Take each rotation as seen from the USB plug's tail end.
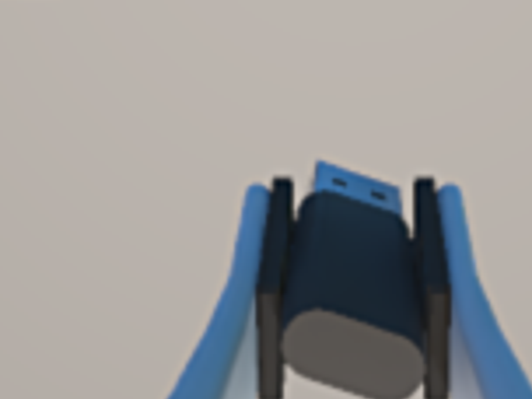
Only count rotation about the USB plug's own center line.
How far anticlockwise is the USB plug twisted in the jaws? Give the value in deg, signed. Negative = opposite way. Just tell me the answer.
-19
